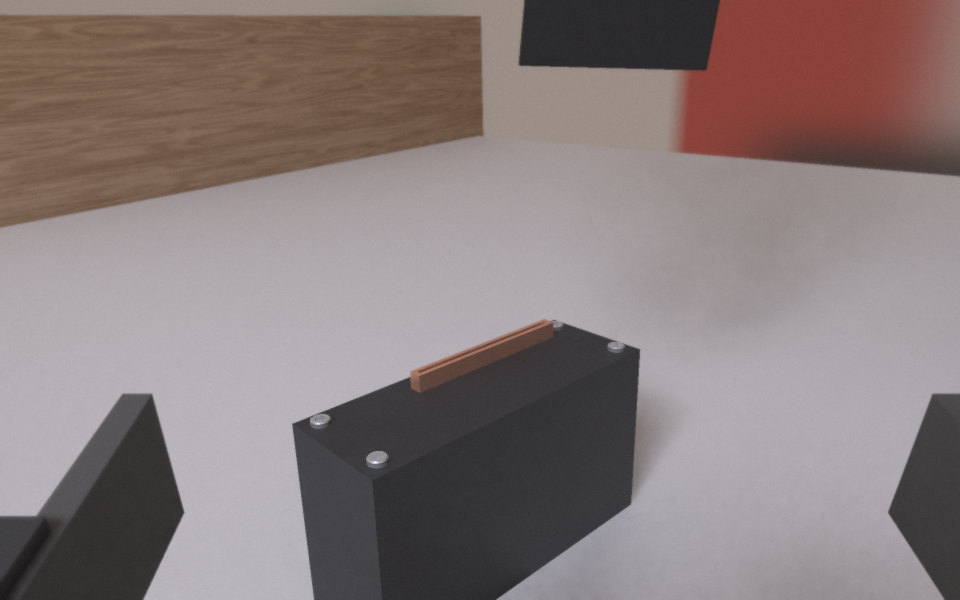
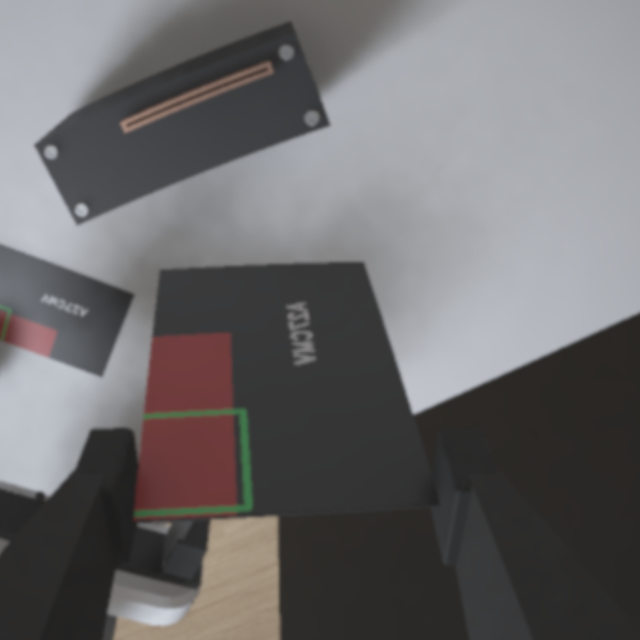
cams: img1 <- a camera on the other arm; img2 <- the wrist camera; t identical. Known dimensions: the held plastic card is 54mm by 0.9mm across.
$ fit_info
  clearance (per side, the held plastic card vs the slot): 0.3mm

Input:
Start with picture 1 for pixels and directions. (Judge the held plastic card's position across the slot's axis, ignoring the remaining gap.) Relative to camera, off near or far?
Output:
Near
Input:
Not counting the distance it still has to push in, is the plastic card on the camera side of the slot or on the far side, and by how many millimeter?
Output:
On the camera side, 16.5 mm.
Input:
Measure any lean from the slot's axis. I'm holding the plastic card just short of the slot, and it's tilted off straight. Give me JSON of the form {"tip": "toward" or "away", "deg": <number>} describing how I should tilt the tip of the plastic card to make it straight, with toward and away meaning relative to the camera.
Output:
{"tip": "toward", "deg": 4}
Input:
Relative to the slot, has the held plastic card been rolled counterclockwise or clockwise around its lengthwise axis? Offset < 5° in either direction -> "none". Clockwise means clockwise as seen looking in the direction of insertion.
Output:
Clockwise
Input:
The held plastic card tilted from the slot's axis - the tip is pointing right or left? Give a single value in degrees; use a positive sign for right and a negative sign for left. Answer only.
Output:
-6
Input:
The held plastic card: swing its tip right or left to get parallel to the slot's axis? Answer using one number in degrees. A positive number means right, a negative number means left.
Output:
6
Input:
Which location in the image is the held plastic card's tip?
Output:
(617, 68)
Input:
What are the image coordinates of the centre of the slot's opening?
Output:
(487, 345)
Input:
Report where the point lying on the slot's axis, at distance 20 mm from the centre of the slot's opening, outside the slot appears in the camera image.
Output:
(485, 284)
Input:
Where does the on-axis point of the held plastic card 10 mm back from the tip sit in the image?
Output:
(623, 25)
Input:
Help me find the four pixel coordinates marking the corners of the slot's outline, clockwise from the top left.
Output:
(419, 370), (542, 321), (545, 323), (422, 371)
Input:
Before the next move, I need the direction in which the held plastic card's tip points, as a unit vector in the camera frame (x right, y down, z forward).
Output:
[-0.07, 0.91, 0.41]
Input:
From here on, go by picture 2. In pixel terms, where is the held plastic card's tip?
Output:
(262, 265)
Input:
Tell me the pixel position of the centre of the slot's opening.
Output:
(195, 96)
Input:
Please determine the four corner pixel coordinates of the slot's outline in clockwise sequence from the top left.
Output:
(127, 123), (264, 67), (266, 71), (129, 126)
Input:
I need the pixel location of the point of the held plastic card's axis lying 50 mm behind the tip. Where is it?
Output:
(274, 383)
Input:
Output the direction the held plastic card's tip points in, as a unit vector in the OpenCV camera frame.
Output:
[-0.08, -0.71, 0.70]
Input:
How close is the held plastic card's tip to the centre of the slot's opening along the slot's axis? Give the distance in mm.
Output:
82.7 mm
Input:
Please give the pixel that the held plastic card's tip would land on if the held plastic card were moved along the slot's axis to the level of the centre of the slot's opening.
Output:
(264, 175)
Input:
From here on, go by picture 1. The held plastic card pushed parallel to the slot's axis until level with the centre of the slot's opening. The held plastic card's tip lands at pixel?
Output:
(604, 370)
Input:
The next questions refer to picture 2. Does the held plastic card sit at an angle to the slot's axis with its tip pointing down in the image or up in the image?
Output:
Up
